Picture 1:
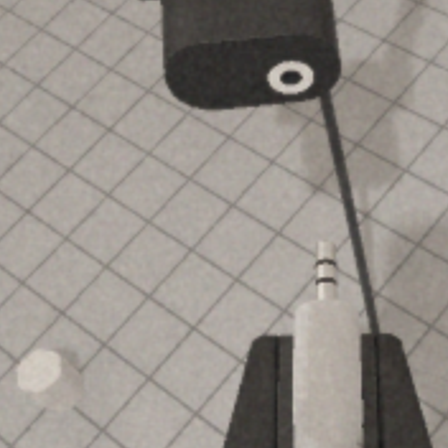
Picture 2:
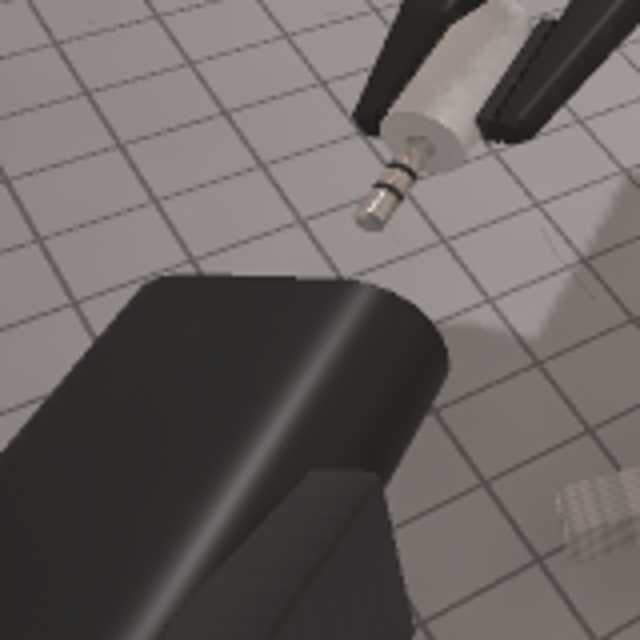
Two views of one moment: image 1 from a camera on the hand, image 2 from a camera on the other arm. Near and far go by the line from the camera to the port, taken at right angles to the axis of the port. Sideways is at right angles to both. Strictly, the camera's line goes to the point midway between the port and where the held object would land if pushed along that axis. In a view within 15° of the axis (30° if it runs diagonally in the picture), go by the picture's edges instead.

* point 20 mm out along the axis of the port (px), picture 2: [333, 217]
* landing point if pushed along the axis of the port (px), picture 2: [241, 403]
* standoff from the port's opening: 28.0 mm
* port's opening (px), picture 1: [291, 77]
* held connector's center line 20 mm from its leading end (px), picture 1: [326, 349]
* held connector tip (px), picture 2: [366, 224]
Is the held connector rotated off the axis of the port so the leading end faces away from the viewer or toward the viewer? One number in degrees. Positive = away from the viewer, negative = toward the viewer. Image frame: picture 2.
8
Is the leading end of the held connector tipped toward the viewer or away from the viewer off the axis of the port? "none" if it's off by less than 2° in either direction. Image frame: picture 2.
away
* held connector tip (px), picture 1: [325, 243]
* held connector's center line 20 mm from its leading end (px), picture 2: [444, 110]
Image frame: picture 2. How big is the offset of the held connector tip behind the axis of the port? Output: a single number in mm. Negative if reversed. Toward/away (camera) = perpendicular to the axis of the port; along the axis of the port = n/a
7.5
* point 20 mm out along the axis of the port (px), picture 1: [301, 177]
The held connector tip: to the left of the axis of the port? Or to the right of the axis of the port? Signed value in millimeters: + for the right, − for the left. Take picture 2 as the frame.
3.1
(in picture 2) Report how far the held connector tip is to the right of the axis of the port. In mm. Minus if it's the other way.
3.1
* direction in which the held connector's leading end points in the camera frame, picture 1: [-0.04, -0.88, 0.47]
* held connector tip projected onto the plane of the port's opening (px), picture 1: [309, 106]
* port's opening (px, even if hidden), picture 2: [237, 349]
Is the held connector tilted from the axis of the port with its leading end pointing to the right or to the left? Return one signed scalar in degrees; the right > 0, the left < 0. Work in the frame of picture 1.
5
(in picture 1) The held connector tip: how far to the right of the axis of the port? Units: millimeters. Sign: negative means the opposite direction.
2.6
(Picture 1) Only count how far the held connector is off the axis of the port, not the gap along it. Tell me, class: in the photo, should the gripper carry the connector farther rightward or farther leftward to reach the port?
It should carry it farther leftward.
